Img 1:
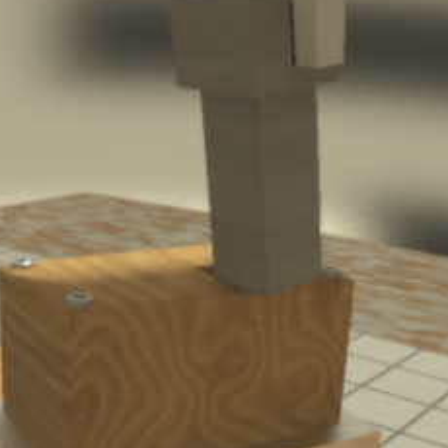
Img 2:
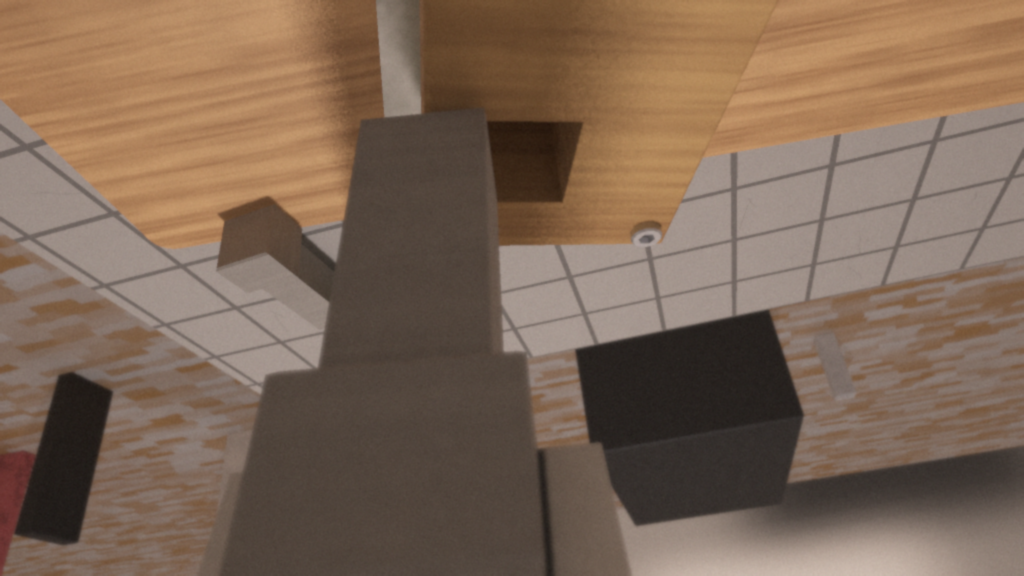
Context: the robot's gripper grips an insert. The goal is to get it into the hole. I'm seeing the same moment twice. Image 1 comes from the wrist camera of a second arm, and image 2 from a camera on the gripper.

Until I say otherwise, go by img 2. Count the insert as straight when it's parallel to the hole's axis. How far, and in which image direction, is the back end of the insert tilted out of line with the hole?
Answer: 2° to the left

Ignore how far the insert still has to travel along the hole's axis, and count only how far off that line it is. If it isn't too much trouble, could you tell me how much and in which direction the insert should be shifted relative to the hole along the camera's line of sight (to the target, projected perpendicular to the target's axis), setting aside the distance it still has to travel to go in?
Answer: 5.1 mm away from the camera

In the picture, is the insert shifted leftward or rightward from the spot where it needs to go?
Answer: It's shifted leftward.

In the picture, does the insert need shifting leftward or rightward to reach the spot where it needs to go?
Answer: It needs shifting rightward.

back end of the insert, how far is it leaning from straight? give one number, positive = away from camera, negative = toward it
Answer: -10°

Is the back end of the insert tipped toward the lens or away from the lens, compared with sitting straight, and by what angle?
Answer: Toward the lens, 10°

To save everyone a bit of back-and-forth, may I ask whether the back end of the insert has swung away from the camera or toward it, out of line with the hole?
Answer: Toward

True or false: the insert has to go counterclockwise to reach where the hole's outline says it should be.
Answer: False.

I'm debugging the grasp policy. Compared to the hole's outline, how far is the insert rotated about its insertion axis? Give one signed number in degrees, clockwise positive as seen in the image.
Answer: -10°

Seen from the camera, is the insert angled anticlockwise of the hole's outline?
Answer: Yes
